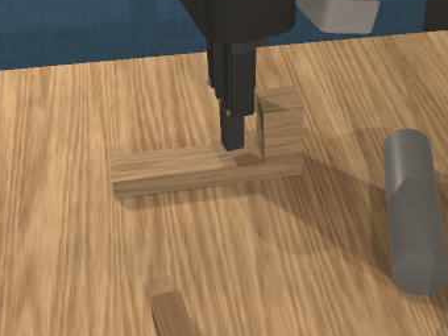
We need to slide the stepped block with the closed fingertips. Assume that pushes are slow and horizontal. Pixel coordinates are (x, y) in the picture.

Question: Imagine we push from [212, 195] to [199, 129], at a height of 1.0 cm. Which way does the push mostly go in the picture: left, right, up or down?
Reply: up

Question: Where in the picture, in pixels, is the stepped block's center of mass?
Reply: [233, 149]

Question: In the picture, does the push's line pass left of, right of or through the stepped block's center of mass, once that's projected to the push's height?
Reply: Left of it

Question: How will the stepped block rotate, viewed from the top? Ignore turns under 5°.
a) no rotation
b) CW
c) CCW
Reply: b
